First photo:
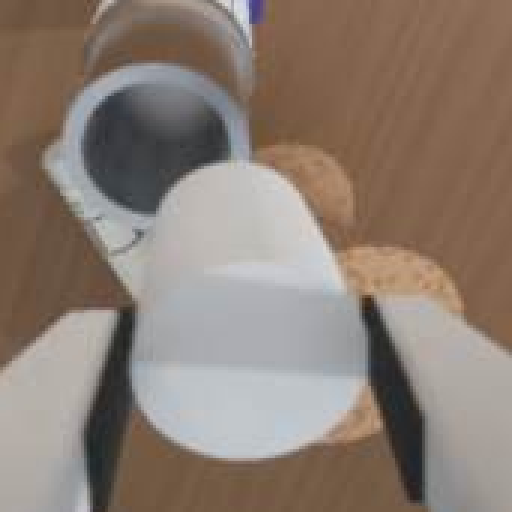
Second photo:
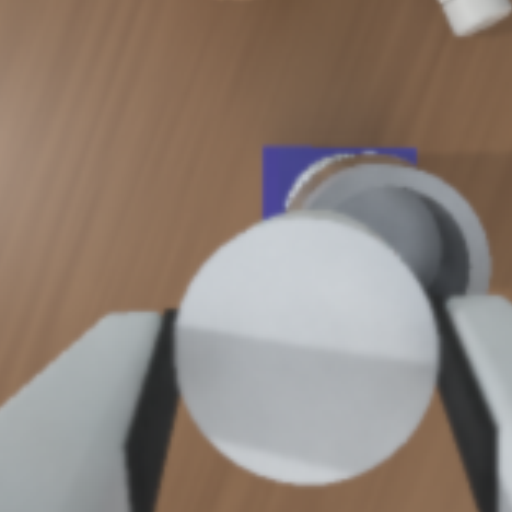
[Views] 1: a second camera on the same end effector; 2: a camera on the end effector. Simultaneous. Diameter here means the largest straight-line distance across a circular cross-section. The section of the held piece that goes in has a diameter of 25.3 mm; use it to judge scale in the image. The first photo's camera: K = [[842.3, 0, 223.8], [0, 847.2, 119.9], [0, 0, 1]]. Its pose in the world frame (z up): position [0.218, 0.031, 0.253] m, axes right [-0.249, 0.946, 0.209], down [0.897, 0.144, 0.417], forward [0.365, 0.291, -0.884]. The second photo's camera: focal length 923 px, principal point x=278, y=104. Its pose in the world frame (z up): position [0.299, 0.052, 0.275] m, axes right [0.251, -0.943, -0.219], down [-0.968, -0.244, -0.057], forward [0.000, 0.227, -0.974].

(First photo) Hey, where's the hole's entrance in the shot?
x=155, y=151
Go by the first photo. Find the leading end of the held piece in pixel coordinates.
x=232, y=232
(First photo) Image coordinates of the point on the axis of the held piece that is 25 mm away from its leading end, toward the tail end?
x=247, y=341
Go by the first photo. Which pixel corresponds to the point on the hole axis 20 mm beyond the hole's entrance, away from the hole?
x=147, y=212
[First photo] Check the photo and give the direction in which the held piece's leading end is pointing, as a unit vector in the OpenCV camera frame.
[-0.06, -0.38, 0.92]
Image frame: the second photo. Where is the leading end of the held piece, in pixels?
x=314, y=294
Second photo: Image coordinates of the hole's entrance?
x=390, y=265
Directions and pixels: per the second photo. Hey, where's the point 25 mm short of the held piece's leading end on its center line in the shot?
x=306, y=340
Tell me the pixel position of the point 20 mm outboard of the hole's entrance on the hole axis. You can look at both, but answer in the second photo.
x=404, y=282
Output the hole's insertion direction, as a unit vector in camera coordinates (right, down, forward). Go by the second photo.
[0.02, 0.06, 1.00]
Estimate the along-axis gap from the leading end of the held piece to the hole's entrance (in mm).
26.6 mm
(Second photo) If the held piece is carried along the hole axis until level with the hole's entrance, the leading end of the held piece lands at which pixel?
x=311, y=269
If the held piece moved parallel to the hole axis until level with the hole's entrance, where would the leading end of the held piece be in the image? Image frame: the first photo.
x=229, y=147
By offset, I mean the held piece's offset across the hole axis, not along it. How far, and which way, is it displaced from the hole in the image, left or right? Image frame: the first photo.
12.6 mm right
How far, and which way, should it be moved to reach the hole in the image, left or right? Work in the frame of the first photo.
12.6 mm left
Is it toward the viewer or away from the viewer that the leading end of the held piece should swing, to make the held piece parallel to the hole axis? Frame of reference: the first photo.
toward
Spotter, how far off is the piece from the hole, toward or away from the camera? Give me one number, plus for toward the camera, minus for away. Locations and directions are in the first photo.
+1.5 mm
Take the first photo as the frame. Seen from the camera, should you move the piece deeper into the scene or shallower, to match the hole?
Deeper
